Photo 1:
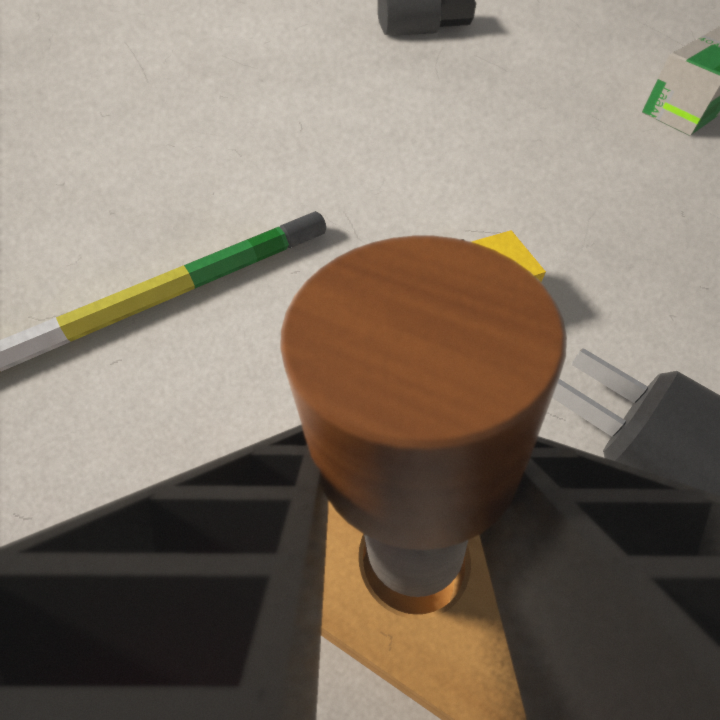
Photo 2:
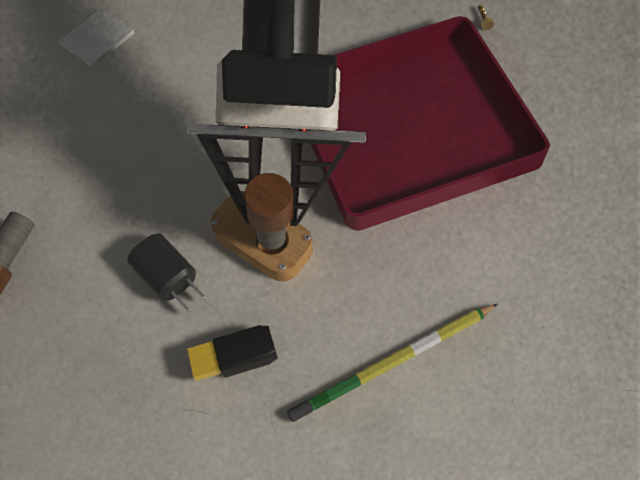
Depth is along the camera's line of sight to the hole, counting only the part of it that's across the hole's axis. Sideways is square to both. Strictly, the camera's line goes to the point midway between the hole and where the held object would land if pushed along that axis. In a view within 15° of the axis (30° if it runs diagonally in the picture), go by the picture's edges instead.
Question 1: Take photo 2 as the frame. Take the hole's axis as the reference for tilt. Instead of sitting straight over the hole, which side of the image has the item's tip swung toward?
Left
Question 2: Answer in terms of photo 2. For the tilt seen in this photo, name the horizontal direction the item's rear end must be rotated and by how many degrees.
Left, 4°
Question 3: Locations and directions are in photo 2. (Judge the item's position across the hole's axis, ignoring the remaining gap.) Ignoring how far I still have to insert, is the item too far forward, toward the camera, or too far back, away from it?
It's too far forward.
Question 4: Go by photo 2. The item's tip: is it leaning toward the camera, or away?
away
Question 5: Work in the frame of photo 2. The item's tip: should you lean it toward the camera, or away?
toward
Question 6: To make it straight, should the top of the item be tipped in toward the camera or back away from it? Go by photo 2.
It should be tipped 6 degrees back away from the camera.
